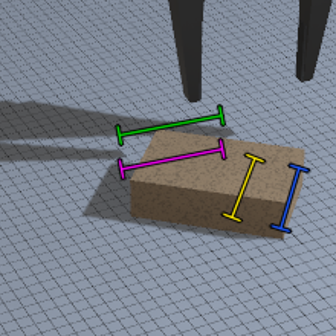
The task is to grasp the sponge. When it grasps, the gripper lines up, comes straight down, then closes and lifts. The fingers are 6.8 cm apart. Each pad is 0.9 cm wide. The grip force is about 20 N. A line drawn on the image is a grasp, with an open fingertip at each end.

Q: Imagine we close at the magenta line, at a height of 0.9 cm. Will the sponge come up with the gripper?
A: No
